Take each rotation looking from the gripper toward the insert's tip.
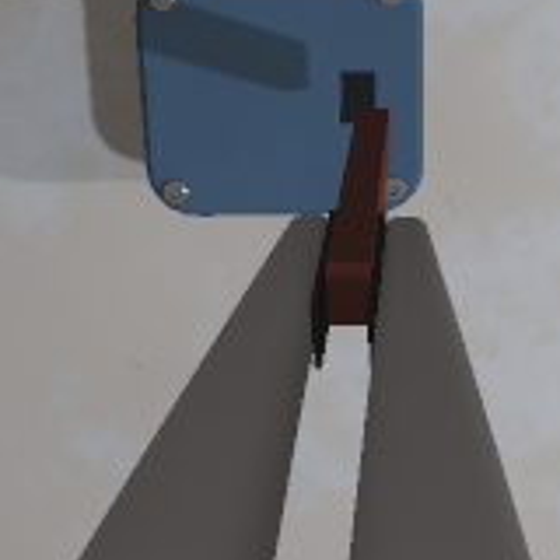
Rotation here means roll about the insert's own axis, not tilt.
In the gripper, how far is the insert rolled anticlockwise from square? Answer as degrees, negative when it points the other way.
0
